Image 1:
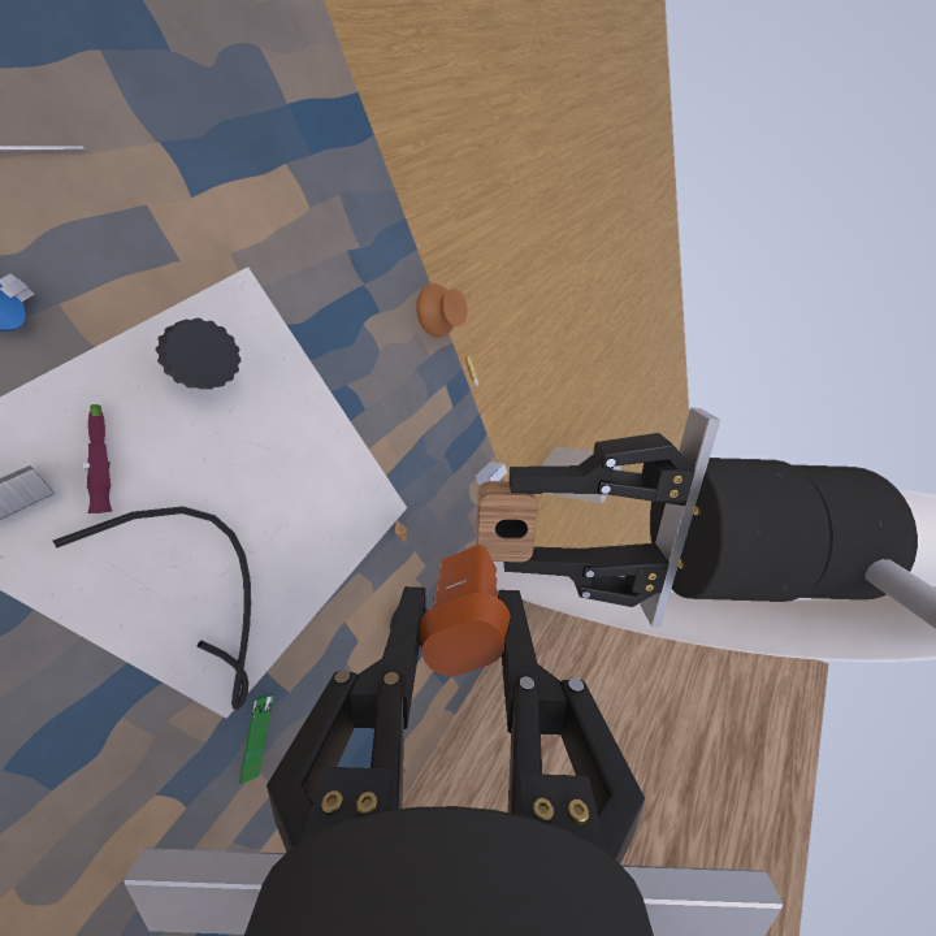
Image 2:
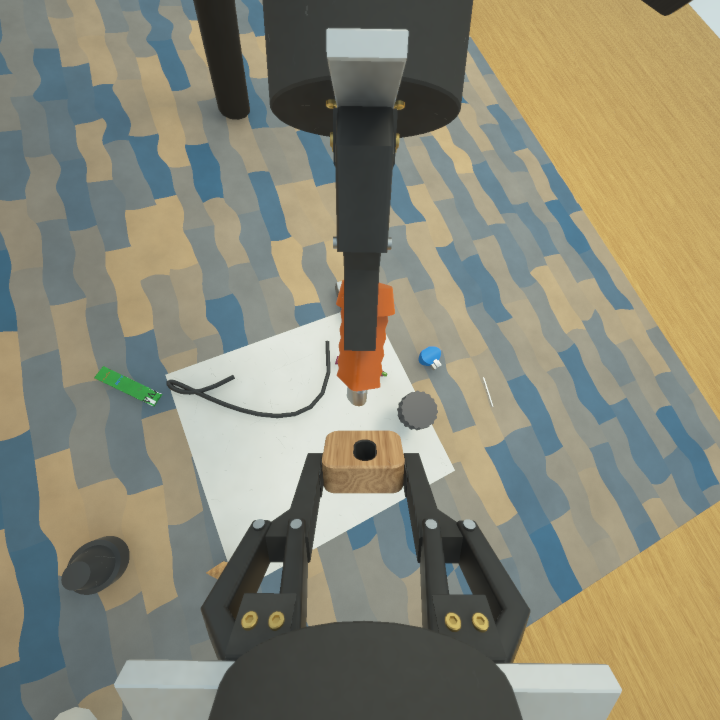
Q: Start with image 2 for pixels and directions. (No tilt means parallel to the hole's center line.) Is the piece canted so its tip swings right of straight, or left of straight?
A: Left

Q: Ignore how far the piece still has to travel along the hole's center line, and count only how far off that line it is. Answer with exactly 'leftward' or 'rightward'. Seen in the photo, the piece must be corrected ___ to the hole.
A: rightward

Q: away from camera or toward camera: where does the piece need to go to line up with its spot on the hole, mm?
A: toward camera, 23 mm

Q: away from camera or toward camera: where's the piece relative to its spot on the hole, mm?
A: away from camera, 23 mm

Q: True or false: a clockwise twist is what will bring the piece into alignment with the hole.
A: True

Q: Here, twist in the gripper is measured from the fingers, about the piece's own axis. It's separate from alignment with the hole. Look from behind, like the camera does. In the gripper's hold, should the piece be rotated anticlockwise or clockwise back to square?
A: It should be rotated clockwise by 27.7 degrees.

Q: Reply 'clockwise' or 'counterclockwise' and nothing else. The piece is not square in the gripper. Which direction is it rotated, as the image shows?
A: counterclockwise
